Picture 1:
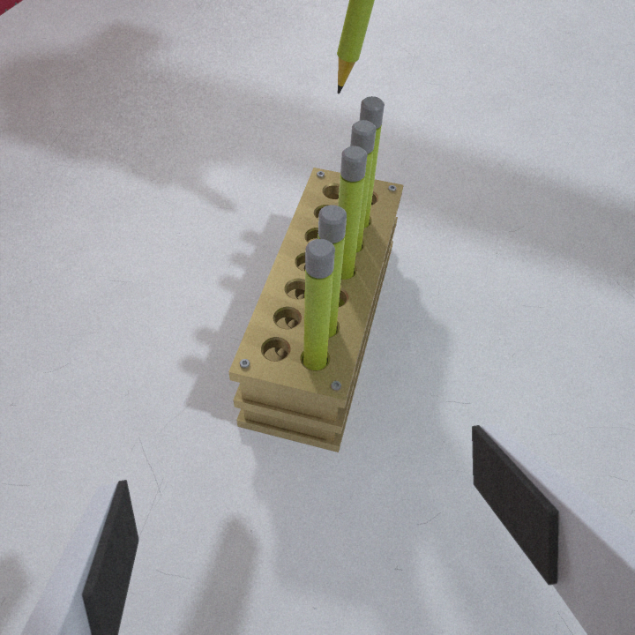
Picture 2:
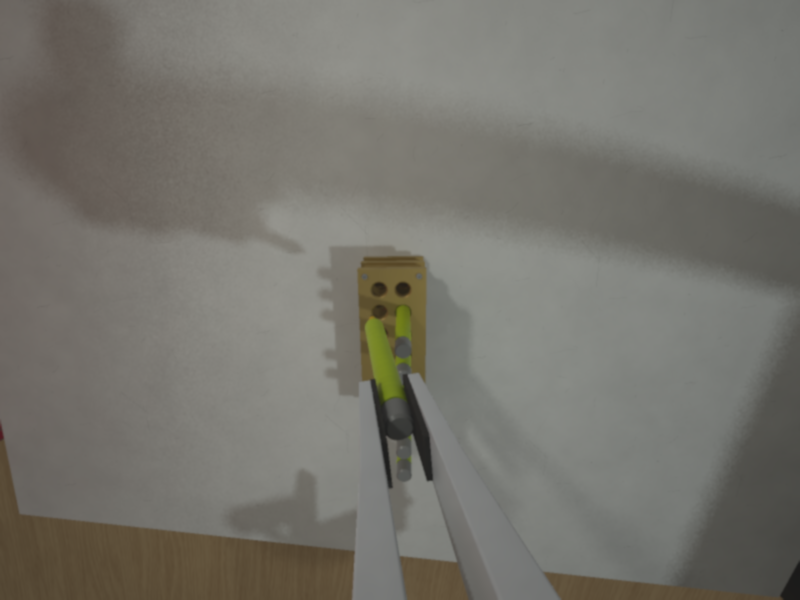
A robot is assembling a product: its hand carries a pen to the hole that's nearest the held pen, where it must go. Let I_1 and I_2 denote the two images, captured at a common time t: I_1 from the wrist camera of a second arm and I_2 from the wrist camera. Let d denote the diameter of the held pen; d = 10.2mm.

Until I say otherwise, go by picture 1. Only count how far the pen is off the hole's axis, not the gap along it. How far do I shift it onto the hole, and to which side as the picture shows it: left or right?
1.0 mm to the right

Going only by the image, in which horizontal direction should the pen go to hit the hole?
Rightward

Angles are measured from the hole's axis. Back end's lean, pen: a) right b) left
a

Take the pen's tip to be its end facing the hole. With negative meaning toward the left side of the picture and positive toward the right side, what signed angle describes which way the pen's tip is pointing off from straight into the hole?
-9.3°

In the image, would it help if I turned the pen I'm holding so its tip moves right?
Yes
